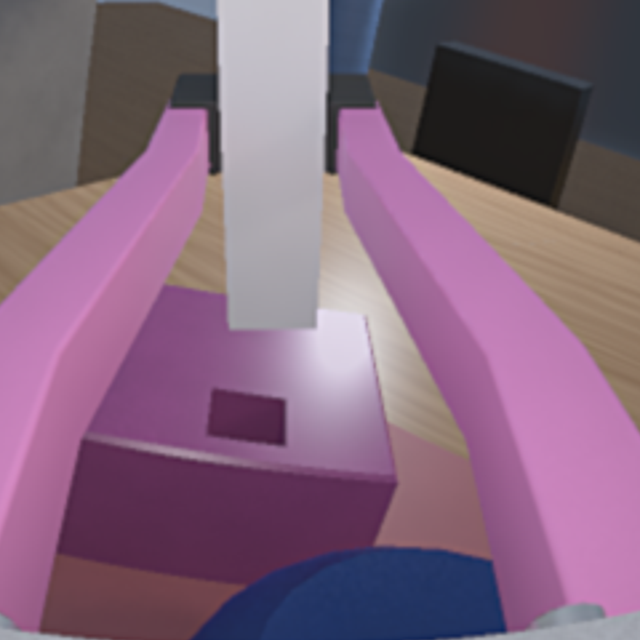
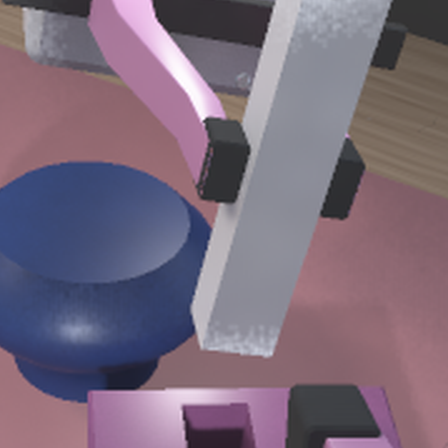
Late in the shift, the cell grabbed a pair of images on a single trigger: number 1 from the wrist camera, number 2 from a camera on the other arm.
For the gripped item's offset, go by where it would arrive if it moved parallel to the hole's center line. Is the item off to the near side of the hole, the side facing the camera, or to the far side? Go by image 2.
far
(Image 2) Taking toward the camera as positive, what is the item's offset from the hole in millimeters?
-1.5 mm
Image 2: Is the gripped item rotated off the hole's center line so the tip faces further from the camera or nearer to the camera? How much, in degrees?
10.5 degrees nearer
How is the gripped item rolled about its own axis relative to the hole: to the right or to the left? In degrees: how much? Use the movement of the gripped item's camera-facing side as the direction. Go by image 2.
1.0 degrees right
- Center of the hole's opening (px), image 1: (248, 416)
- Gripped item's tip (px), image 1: (273, 302)
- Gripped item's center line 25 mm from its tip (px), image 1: (273, 206)
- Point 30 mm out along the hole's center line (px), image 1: (269, 316)
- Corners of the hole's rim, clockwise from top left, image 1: (211, 387), (286, 398), (287, 447), (205, 435)
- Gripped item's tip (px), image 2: (230, 332)
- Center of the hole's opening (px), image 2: (218, 428)
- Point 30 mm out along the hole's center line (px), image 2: (229, 349)
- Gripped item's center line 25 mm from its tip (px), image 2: (256, 248)
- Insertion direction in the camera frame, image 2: [-0.03, 0.68, 0.73]
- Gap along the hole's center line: 34.7 mm
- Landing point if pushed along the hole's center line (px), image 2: (217, 424)
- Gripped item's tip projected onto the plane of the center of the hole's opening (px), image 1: (247, 420)
